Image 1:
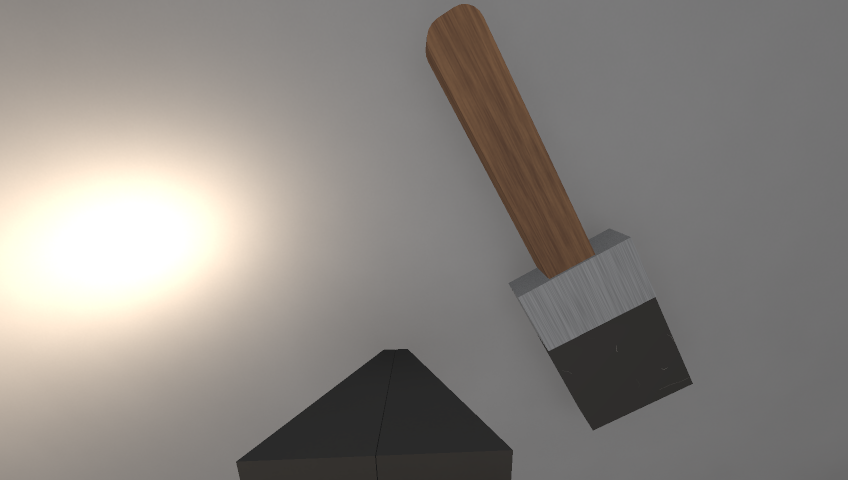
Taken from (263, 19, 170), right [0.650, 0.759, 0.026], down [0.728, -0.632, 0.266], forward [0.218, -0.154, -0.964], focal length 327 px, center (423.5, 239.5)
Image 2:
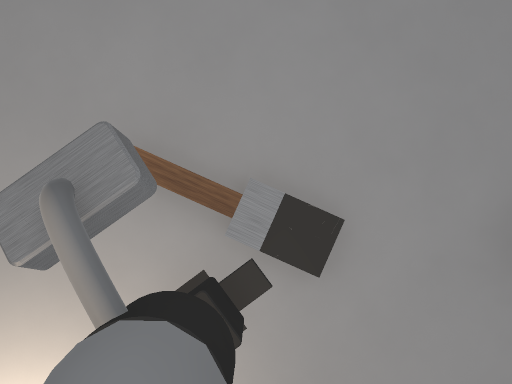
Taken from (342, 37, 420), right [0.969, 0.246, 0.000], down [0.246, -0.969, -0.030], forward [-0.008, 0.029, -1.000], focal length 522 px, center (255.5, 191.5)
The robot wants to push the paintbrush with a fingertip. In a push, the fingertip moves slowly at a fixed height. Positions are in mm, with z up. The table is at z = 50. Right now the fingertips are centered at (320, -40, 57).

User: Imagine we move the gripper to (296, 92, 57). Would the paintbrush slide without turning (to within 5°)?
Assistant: No.
